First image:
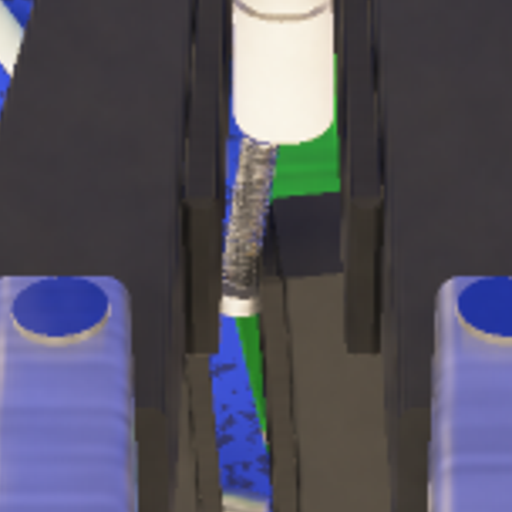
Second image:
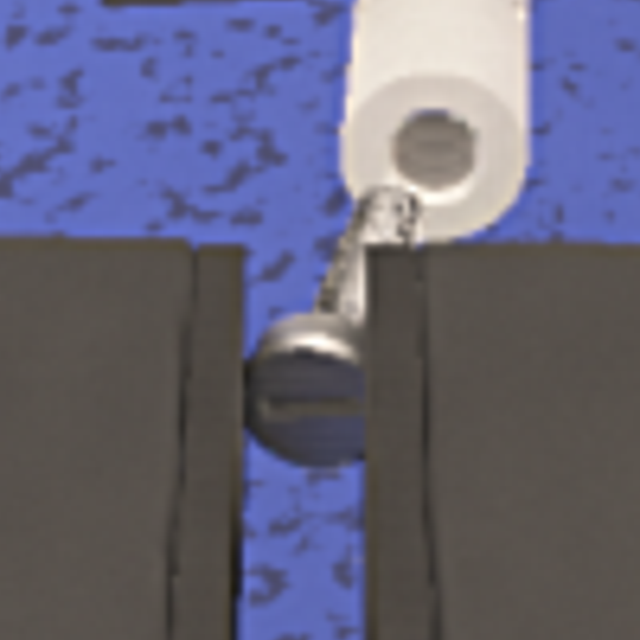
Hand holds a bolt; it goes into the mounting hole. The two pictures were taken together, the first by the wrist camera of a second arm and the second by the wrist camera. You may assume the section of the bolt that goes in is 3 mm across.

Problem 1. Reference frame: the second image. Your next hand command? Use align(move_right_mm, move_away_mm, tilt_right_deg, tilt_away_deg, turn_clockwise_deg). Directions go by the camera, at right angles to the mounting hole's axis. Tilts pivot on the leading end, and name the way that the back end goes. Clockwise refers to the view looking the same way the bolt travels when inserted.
align(1.6, -1.3, 8, 0, 0)
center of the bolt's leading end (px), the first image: (261, 134)
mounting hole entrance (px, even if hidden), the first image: (284, 114)
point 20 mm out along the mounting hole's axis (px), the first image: (285, 316)
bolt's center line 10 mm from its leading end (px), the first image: (244, 236)
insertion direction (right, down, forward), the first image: [0.00, -0.87, -0.49]
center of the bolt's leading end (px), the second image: (390, 213)
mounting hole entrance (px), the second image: (434, 156)
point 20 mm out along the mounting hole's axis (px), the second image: (419, 399)
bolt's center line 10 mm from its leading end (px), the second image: (343, 330)
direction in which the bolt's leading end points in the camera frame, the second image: [0.19, -0.48, 0.86]
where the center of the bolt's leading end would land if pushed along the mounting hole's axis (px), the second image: (392, 183)
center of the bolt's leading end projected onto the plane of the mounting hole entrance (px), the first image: (261, 105)

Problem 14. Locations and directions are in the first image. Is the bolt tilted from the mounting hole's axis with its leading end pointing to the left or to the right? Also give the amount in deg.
right, 8°

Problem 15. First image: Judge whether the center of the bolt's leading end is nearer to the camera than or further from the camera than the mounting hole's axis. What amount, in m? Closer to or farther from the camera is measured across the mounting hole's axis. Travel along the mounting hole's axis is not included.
further, 0.0011 m

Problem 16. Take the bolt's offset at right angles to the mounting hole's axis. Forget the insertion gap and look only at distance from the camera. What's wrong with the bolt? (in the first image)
Too far from the camera.

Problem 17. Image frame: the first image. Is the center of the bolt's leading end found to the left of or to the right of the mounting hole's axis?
left
